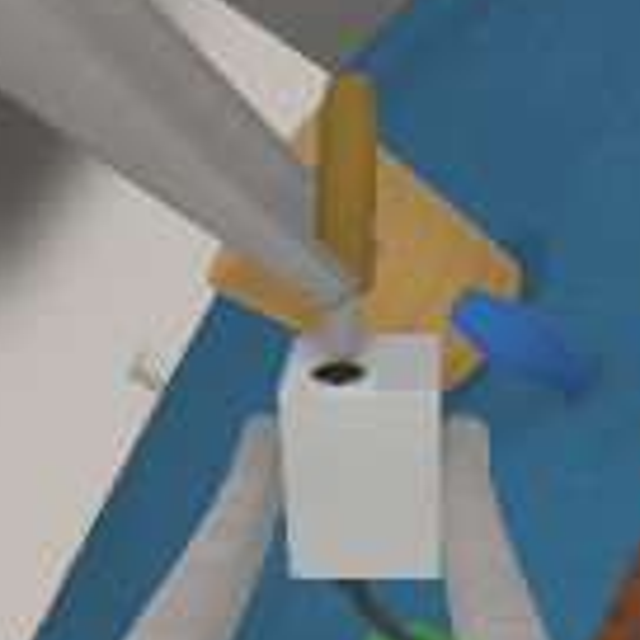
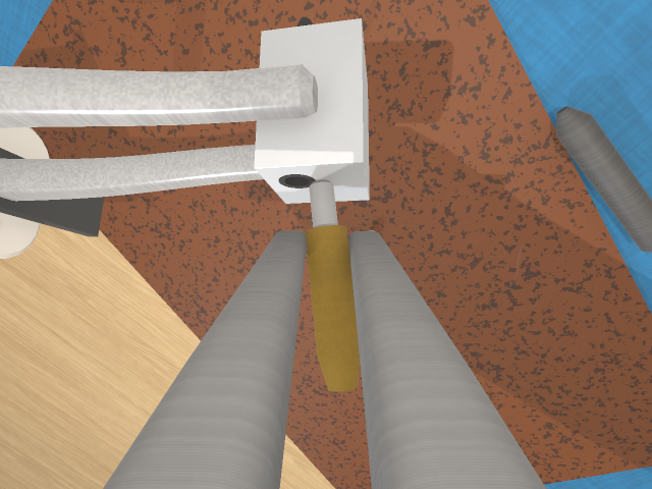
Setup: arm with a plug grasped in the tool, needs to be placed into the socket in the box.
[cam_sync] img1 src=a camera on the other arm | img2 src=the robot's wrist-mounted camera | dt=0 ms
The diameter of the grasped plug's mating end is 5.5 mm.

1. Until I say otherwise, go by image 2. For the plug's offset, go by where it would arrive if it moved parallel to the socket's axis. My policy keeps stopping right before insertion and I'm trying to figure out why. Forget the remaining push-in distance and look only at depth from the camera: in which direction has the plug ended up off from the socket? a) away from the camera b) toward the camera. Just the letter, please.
b

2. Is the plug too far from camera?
No

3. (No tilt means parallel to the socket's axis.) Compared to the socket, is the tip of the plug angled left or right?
Left.

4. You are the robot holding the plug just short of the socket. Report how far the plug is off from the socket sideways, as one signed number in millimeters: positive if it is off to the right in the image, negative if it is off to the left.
+5.3 mm

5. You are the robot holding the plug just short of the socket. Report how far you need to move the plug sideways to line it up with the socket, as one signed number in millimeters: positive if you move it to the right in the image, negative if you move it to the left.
-5.3 mm
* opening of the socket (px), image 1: [338, 373]
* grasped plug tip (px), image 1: [341, 355]
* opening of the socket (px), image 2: [297, 181]
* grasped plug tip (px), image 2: [320, 182]
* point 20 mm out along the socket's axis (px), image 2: [294, 269]
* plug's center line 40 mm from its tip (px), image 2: [340, 368]
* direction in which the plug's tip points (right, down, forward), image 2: [-0.10, -0.98, 0.18]
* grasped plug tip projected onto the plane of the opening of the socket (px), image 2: [320, 180]
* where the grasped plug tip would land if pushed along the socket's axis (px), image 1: [341, 358]
